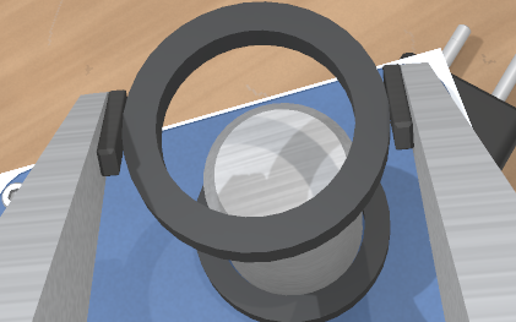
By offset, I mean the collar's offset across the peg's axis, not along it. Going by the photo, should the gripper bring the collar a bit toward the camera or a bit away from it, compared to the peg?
A bit away from the camera, 4.8 mm.

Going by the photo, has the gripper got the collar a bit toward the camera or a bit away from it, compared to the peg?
A bit toward the camera, 4.8 mm.

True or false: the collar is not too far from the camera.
True

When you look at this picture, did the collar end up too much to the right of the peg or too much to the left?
left

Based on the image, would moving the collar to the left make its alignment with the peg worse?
Yes

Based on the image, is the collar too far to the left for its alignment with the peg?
Yes
